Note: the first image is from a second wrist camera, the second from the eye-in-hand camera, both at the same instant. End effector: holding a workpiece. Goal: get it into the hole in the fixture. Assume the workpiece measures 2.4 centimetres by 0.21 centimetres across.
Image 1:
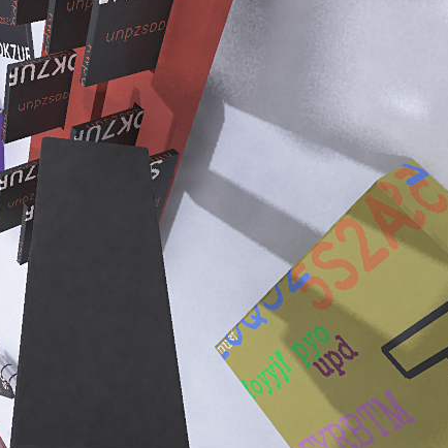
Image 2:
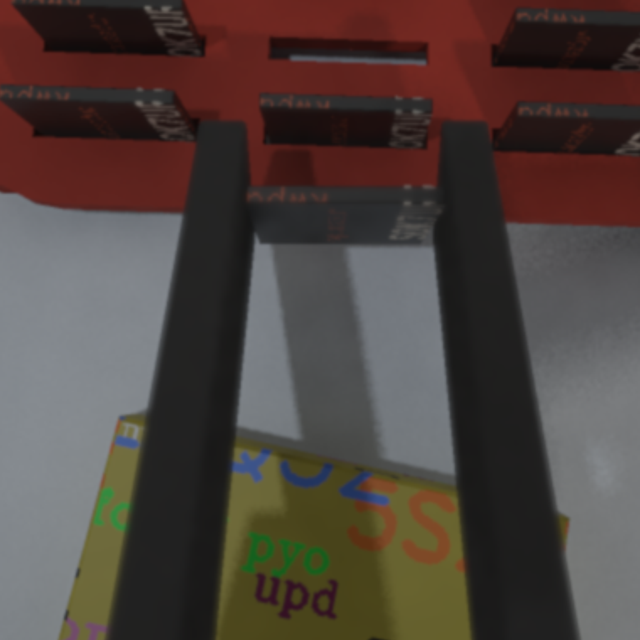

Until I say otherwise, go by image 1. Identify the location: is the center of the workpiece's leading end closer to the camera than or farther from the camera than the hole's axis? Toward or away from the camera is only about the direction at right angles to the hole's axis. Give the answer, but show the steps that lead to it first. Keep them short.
Image 1: leading end at (164, 191), hole at (95, 117)
Image 2: leading end at (340, 237), hole at (348, 50)
Let g be the gap along the axis, d the offset away from image 1's camera, and s the offset downward in image 1
s ≈ 23.2 mm
In image 1 it looks -10.2 mm out along the axis: 0.82 g + 0.56 d - 0.05 s = -10.2
In image 2 it looks -0.8 mm across the axis (right is positive): -0.75 d - 0.67 s = -0.8
Solving: g = 2.4 mm, d = -19.7 mm
=> closer

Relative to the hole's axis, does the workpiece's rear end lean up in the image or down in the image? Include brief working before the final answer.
Leading end at (164, 191)
10 mm back along its center line: (132, 203)
If it were straight, that would be at (132, 205)
The difference has a component of 1.7 px up in the image
At about 4.46 px/mm, that's 1.7 / 4.46 = 0.4 mm
Its rear end leans asin(0.4 / 10) = 2° that way, so its leading end points down in the image
=> up

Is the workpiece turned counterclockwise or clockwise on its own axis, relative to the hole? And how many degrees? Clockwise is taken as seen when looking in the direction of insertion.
counterclockwise, 2°

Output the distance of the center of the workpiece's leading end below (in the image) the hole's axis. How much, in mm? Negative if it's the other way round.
23.2
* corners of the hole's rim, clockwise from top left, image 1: (99, 72), (108, 80), (92, 158), (84, 150)
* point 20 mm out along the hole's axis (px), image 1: (31, 137)
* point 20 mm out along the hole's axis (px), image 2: (349, 6)
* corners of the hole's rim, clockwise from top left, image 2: (269, 36), (429, 41), (428, 64), (267, 59)
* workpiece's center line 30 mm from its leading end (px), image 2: (346, 197)
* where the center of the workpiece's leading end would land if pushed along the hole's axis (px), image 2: (340, 239)
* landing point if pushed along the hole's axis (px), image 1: (171, 188)

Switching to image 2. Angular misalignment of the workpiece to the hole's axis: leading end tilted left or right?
left

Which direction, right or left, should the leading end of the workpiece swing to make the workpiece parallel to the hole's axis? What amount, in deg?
right, 2°
